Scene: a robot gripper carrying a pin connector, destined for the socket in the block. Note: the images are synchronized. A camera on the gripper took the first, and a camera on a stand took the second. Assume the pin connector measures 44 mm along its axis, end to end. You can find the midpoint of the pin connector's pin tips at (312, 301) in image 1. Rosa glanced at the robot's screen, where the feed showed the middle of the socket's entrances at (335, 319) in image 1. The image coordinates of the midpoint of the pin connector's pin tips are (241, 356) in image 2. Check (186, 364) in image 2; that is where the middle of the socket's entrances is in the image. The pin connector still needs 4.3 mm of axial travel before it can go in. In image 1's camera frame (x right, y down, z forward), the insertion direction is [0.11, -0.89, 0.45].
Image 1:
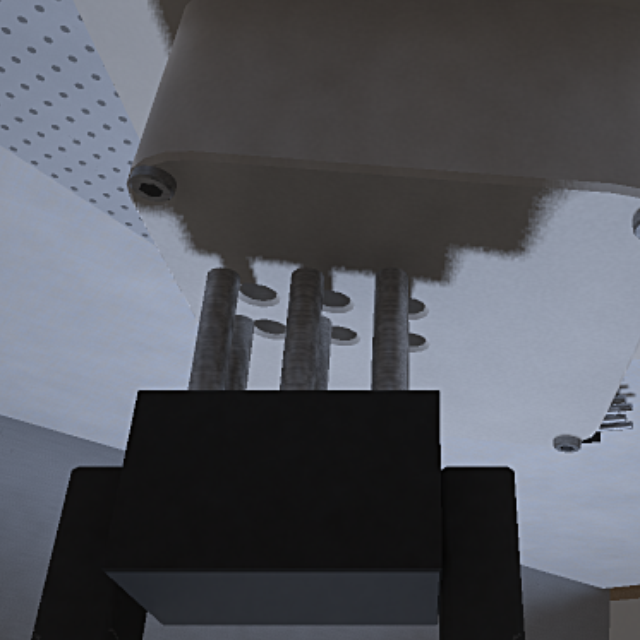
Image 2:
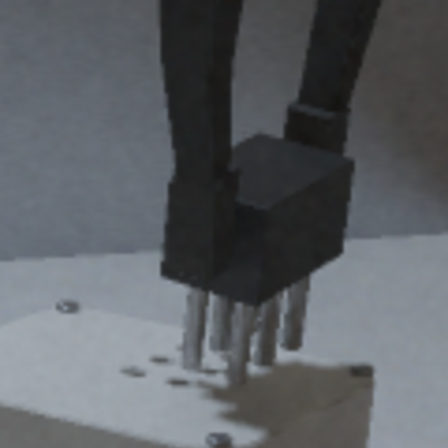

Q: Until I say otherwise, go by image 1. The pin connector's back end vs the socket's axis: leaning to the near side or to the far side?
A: Near side
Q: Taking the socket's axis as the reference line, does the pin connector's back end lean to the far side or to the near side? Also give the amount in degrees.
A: Near side, 6.4°
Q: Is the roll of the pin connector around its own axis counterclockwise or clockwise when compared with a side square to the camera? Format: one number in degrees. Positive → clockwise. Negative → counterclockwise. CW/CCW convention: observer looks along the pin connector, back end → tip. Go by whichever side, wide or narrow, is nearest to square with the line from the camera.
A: -9.0
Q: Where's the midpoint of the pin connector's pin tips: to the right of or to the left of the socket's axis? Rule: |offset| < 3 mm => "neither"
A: Left
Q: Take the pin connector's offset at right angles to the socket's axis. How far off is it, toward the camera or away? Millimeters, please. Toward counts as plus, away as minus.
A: +13.0 mm
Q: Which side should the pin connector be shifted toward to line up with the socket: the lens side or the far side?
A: the far side
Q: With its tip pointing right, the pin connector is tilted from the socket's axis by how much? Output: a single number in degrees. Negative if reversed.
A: -5.3
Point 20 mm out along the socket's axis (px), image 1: (314, 432)
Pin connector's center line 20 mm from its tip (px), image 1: (302, 421)
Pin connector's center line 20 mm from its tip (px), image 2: (251, 273)
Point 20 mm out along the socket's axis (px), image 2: (192, 278)
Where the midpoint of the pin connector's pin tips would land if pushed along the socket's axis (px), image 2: (239, 374)
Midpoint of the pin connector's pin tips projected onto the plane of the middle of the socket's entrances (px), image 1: (317, 276)
